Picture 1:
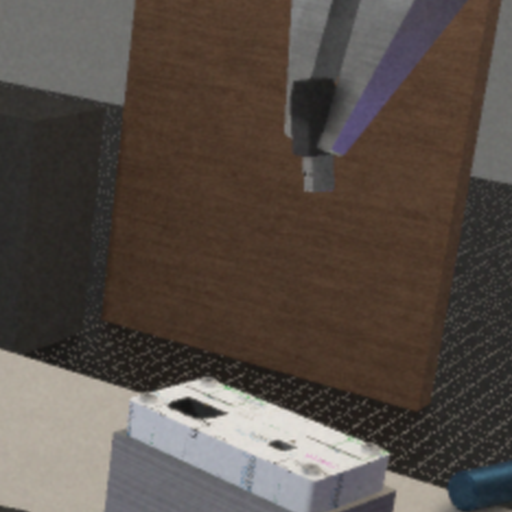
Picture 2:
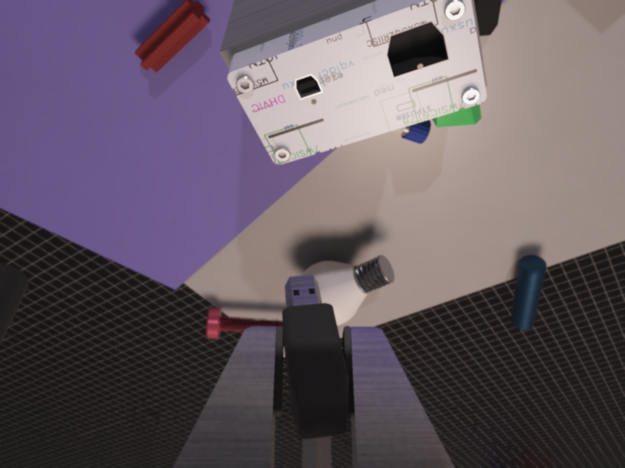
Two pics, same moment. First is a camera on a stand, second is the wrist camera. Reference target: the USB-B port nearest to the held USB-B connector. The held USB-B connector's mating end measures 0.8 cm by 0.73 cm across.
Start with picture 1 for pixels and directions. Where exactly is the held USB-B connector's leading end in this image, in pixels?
[318, 190]

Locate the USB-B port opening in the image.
[281, 445]

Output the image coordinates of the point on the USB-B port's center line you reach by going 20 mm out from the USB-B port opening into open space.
[289, 391]

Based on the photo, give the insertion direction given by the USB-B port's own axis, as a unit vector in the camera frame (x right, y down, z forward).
[-0.09, 0.95, 0.30]

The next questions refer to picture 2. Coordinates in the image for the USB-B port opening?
[307, 86]

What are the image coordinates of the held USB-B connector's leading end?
[301, 286]

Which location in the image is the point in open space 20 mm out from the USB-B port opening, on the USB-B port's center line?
[306, 117]

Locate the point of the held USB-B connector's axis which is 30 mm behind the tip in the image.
[318, 393]

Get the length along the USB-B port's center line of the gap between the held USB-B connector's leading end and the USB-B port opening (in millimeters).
91 mm

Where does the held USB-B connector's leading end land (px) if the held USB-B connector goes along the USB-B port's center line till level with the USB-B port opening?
[307, 86]

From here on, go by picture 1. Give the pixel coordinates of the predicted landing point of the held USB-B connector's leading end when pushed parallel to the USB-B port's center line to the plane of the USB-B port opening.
[281, 445]

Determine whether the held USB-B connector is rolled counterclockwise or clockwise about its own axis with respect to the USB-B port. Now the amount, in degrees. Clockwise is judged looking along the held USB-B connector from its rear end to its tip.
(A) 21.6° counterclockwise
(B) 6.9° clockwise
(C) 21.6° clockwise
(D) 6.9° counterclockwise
C

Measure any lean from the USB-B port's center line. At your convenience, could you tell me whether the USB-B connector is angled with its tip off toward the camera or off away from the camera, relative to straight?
Toward

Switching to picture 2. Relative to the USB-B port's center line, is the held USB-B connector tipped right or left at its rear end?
Right

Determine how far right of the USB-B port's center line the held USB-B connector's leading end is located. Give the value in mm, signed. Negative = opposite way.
0
